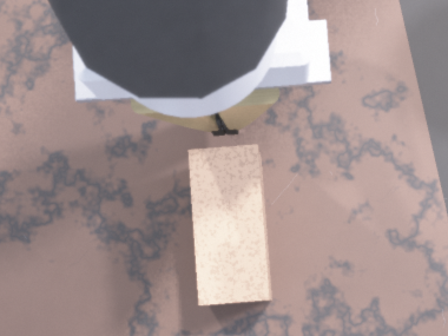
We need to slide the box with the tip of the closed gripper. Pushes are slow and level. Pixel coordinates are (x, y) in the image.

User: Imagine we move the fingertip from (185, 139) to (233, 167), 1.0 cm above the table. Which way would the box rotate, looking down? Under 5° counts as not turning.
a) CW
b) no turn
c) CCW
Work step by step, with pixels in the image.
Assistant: In the image, it goes mostly right.
The center of mass is at (231, 228).
The push's line passes above the center of mass.
Pushing right, above the center of mass, turns it clockwise.
Answer: a
